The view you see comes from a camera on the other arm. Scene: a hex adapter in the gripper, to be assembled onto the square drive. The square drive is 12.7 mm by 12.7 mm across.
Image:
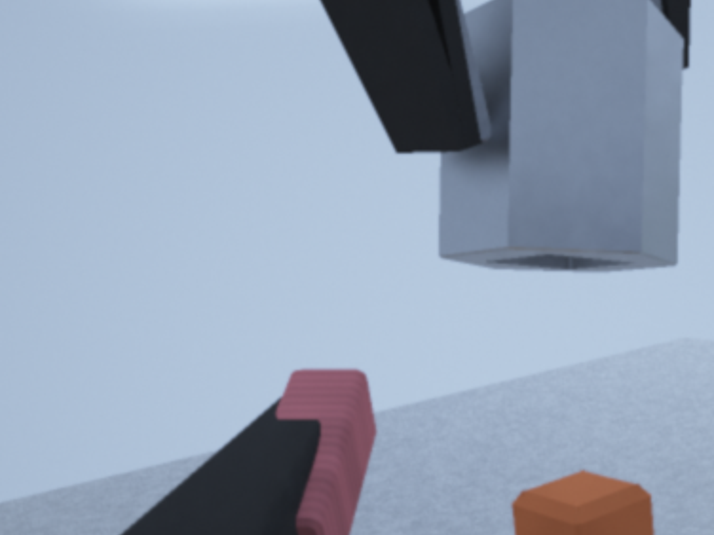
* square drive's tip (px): (580, 487)
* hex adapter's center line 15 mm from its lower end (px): (562, 133)
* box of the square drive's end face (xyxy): [519, 469, 641, 508]
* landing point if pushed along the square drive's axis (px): (579, 487)
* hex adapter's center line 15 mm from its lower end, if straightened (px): (547, 130)

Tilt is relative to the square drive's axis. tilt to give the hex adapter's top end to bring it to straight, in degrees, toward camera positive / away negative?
+10°

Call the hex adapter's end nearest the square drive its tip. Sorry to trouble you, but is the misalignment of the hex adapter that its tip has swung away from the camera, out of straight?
No

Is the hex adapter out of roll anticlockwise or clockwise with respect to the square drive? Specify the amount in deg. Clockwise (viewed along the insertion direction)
3° clockwise

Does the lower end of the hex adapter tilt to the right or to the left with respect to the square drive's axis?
left

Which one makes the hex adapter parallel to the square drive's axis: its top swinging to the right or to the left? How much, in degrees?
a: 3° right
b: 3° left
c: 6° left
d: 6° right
c
